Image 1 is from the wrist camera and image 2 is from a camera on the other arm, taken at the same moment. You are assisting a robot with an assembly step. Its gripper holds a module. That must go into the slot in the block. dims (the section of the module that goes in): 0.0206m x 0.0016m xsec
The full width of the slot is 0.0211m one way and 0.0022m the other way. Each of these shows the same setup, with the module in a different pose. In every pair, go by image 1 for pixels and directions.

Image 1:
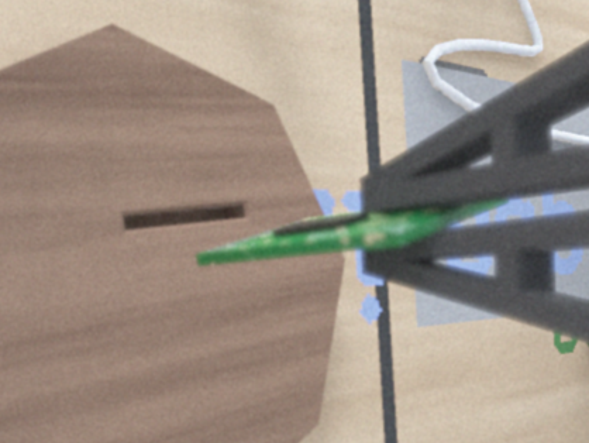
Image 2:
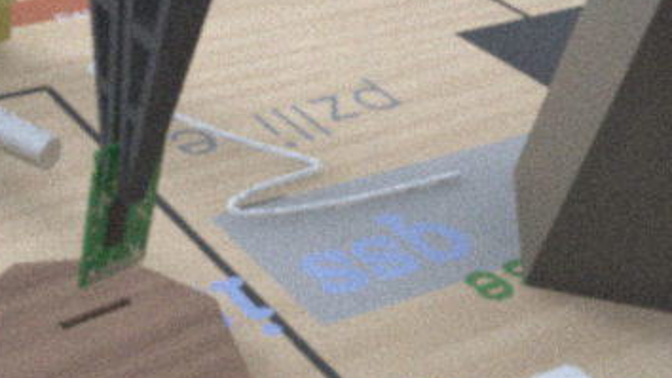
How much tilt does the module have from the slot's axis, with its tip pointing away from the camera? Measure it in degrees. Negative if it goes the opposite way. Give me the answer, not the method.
-2
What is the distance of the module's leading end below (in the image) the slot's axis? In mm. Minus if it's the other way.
4.9
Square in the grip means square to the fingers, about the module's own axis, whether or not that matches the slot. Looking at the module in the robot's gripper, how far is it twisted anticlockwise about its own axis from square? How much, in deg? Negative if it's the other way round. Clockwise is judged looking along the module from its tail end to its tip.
17
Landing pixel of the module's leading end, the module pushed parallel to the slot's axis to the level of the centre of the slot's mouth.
(191, 249)
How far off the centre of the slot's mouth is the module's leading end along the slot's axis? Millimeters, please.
15.9 mm

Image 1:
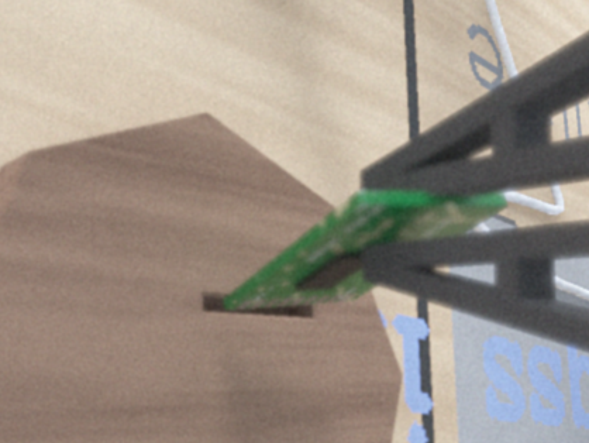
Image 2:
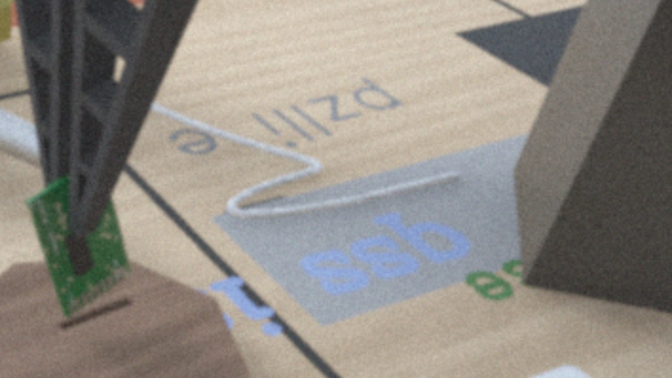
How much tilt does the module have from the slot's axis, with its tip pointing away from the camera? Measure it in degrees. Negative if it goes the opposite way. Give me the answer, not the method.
14
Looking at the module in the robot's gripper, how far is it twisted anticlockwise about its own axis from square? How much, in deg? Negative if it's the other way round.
3
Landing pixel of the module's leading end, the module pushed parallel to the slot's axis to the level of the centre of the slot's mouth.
(264, 307)
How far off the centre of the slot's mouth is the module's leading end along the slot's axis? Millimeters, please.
5.7 mm

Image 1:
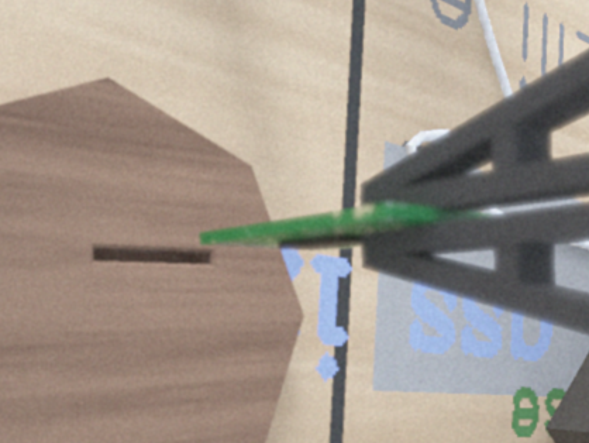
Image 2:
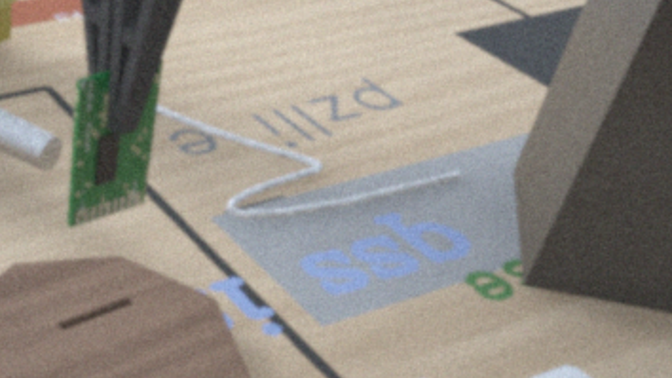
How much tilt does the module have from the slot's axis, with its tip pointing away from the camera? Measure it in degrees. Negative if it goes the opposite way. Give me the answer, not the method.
0
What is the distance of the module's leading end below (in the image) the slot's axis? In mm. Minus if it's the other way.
0.0
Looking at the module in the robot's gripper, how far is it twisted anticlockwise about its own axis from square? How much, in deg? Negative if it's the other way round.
0
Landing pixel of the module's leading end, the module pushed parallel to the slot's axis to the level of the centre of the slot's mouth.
(156, 256)
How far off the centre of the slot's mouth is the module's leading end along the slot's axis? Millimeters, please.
29.6 mm

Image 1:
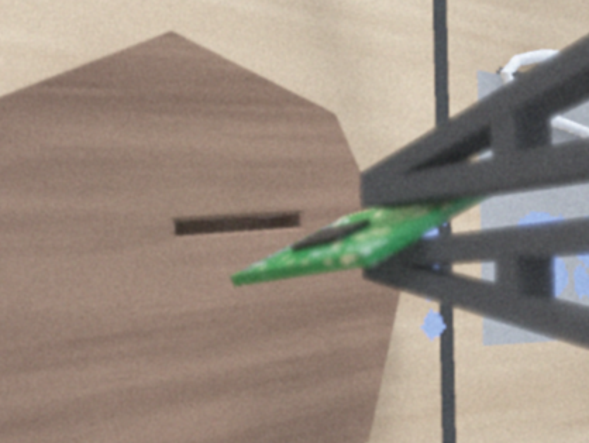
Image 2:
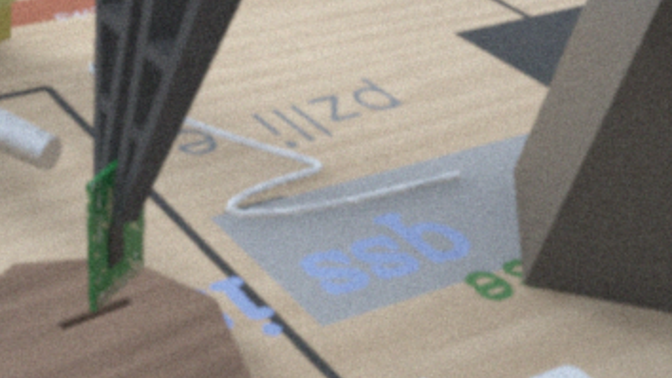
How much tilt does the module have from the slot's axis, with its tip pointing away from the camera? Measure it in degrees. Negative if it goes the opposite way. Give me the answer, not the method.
5
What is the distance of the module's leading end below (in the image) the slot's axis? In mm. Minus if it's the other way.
4.8
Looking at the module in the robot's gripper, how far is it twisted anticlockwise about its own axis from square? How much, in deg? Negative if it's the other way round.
26
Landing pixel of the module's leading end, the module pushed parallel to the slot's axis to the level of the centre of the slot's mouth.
(256, 254)
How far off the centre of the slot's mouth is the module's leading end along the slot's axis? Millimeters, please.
10.0 mm
